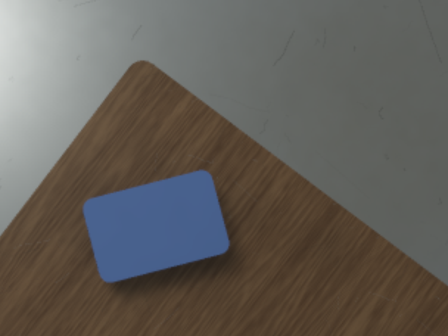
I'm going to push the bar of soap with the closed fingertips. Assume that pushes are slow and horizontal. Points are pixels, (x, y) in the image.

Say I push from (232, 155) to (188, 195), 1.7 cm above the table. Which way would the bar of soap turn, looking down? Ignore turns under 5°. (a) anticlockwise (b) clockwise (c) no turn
c
